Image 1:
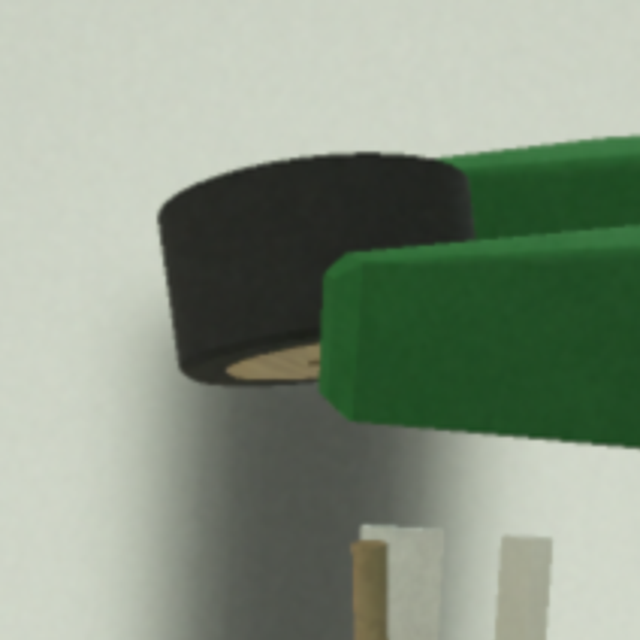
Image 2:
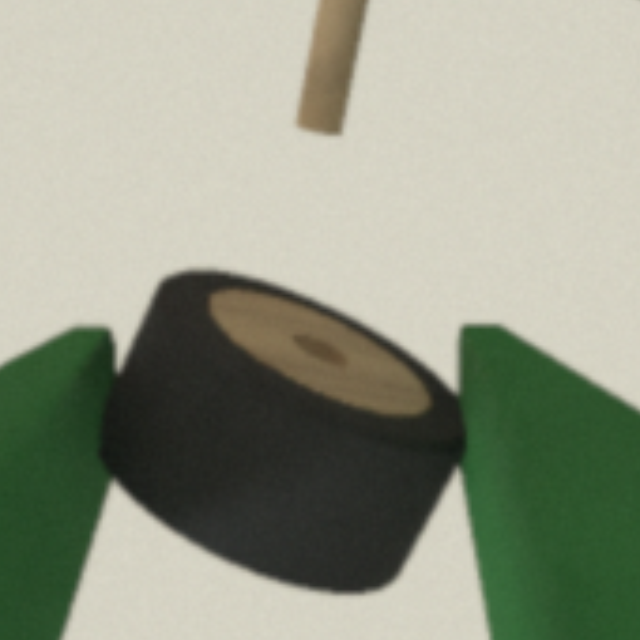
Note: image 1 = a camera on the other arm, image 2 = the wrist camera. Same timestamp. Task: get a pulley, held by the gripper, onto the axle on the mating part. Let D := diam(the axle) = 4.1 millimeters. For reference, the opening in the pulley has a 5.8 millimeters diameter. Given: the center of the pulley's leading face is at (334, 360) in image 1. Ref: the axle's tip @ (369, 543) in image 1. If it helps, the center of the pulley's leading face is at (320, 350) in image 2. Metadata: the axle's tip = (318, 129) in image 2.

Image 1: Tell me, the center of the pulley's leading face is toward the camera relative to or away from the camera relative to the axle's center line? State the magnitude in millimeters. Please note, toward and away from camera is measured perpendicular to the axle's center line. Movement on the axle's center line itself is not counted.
toward, 6.1 mm
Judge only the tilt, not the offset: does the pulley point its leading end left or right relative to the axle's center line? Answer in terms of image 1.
right
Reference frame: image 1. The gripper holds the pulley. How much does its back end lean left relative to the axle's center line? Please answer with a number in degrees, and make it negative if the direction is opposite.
6
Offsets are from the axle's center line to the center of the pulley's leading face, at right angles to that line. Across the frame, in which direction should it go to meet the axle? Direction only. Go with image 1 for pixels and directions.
right
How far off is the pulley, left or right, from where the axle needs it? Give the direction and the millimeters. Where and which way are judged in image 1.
3.4 mm left
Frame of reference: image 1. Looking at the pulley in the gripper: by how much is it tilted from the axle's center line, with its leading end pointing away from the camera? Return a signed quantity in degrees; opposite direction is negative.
-13
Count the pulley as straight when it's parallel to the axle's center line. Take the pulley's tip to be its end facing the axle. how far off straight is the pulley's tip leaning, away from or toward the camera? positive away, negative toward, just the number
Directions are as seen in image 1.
-13°
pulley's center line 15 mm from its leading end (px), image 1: (315, 214)
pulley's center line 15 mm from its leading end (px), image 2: (254, 484)
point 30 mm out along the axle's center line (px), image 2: (255, 451)
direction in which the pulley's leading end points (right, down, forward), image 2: [0.42, -0.86, -0.29]
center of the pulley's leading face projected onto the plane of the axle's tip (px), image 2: (366, 128)
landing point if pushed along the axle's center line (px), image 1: (340, 556)
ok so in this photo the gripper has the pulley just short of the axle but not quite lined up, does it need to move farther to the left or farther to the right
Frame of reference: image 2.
farther to the left
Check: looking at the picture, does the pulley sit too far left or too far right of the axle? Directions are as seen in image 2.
Too far right
